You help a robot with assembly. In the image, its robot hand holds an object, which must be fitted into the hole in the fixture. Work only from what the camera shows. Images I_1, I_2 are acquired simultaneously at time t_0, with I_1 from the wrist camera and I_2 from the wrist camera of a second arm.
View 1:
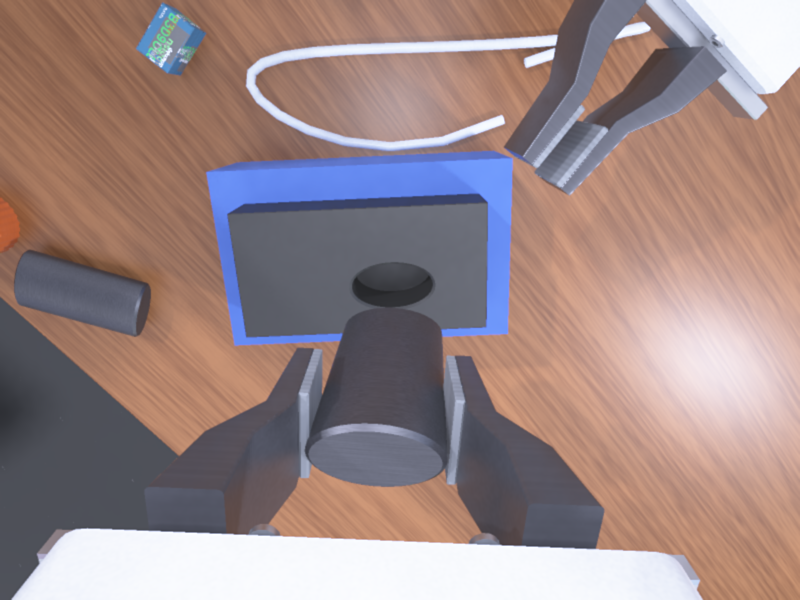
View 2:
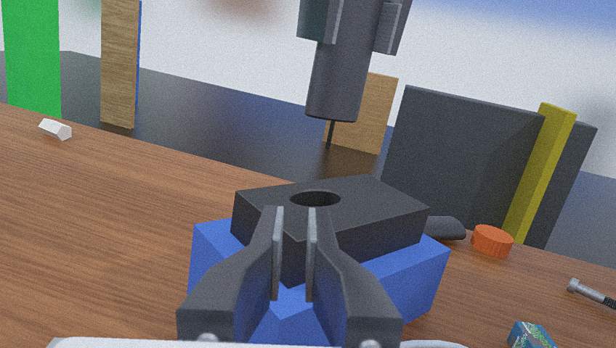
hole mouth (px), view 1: (392, 286)
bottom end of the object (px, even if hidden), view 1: (393, 330)
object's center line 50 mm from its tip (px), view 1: (381, 419)
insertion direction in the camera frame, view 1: [-0.01, -0.34, 0.94]
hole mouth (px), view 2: (316, 197)
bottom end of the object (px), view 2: (330, 118)
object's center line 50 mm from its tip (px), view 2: (351, 20)
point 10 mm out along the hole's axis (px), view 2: (319, 181)
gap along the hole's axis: 45.7 mm
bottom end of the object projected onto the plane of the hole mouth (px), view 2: (314, 196)
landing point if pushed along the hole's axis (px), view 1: (394, 288)

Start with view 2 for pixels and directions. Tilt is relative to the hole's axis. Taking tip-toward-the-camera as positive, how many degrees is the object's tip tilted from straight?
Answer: 5 degrees

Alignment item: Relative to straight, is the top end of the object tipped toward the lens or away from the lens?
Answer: The top end is tipped 5° away from the lens.

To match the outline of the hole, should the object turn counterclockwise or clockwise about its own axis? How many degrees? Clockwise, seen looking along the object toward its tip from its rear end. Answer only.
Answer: counterclockwise, 6°

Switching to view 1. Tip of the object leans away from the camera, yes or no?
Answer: No

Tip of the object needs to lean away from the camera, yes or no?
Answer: Yes
